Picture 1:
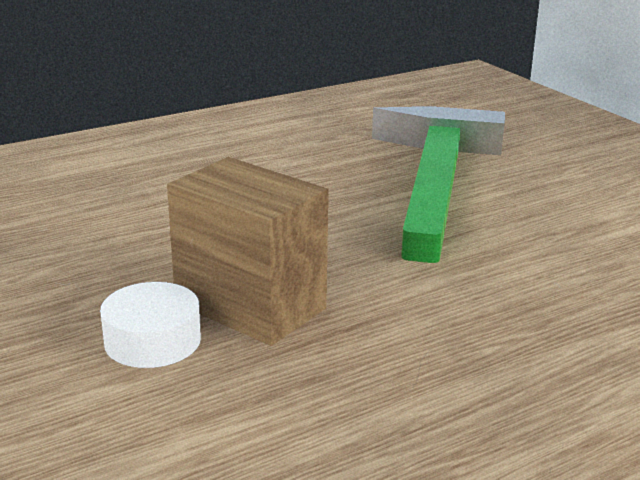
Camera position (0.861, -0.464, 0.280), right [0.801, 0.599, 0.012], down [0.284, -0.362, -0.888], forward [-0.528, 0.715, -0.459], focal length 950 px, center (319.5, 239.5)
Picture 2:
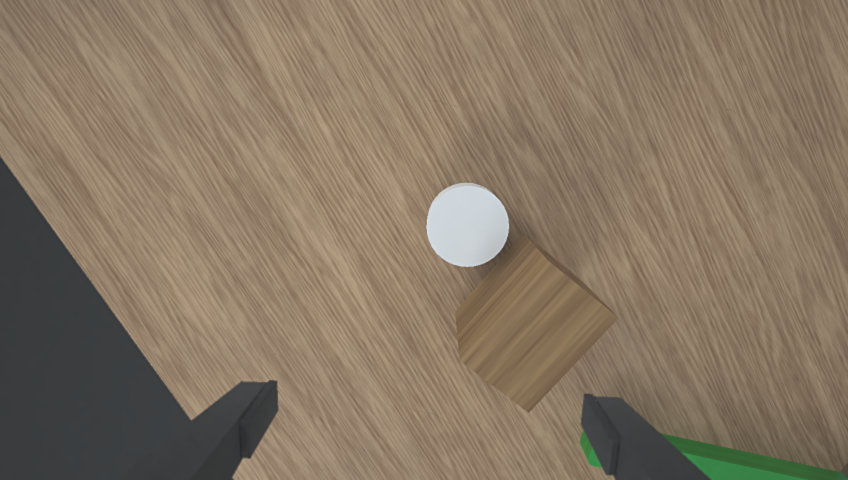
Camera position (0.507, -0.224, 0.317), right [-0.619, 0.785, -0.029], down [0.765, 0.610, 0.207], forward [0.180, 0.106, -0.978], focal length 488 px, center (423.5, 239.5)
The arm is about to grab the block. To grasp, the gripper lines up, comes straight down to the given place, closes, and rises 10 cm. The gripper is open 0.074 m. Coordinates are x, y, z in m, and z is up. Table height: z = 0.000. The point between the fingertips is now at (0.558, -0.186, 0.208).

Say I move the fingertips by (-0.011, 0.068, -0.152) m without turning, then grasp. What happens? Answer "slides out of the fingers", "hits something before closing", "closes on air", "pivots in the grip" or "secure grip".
secure grip

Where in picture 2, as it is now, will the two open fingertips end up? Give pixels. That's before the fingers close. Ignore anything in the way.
(475, 311) and (608, 316)

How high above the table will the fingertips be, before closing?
0.056 m

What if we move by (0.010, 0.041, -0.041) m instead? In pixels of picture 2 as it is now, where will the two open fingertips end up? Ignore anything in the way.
(400, 423) and (619, 433)

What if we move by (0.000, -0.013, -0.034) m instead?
(279, 314) and (517, 323)

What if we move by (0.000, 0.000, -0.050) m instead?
(324, 320) and (539, 328)
